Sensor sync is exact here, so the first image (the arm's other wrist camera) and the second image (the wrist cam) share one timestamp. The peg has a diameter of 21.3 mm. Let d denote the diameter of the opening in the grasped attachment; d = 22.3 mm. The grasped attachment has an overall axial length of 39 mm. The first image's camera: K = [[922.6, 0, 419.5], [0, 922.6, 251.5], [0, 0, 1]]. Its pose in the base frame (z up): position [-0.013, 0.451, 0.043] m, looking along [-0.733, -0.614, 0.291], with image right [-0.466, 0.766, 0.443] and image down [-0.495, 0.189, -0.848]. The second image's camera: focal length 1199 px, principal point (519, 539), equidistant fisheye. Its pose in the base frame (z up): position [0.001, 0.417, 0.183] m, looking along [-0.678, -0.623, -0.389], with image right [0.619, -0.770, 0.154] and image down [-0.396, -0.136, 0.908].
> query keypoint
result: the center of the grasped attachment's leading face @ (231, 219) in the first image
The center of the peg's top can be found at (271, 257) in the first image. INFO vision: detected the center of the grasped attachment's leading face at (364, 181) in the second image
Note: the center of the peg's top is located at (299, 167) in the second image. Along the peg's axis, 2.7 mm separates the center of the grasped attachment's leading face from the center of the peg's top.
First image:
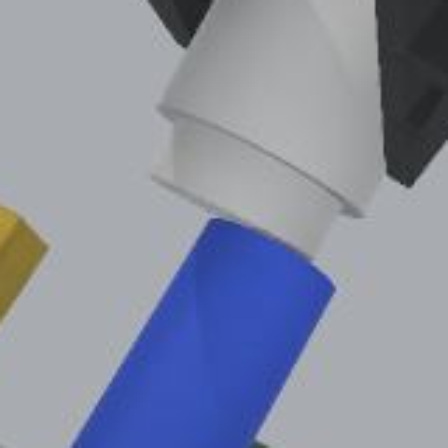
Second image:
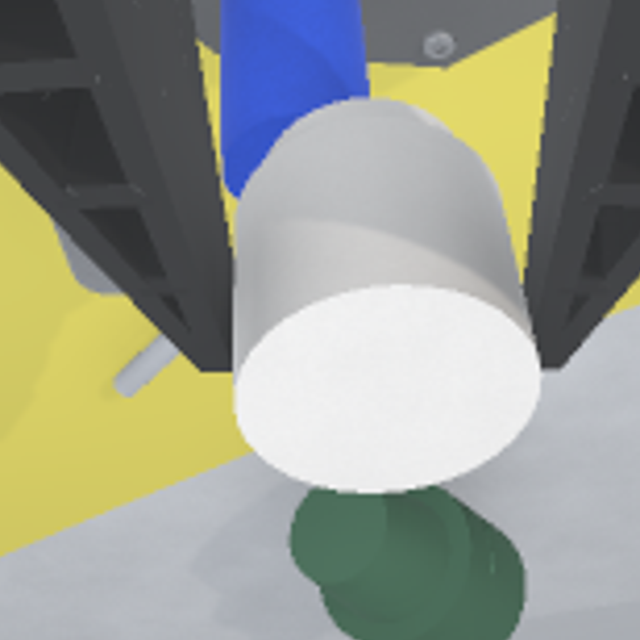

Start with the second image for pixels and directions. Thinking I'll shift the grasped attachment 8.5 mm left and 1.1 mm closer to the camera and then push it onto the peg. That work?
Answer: No. Tilt the grasped attachment's rear end 11 degrees farther from the camera, pivoting on its leading end. Then make that move, and push it straight on.
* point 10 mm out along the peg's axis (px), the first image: (304, 201)
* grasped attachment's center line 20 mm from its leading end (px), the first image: (293, 104)
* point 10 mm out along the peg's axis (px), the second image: (303, 224)
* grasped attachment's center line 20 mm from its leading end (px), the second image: (375, 281)
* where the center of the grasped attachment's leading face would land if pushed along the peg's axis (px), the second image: (362, 166)
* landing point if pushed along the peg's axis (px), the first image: (222, 234)
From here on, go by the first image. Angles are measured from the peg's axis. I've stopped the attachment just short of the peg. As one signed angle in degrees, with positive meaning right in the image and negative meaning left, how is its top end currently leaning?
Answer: -2°
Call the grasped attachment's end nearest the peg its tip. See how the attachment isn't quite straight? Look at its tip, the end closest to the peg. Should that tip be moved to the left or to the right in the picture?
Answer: Left
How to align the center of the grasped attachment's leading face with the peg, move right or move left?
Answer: right
